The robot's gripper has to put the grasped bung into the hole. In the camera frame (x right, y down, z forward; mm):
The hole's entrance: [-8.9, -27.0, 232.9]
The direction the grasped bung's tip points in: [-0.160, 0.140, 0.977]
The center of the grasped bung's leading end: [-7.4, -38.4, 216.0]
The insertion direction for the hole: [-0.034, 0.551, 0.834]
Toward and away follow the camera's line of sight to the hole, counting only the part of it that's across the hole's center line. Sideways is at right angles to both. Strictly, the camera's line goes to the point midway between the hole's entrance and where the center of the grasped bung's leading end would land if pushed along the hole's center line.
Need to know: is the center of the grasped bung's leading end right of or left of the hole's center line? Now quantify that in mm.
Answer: 0.8 mm right
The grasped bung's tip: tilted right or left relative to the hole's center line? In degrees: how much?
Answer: 7° left
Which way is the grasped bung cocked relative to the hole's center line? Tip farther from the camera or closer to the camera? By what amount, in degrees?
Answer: 25° farther
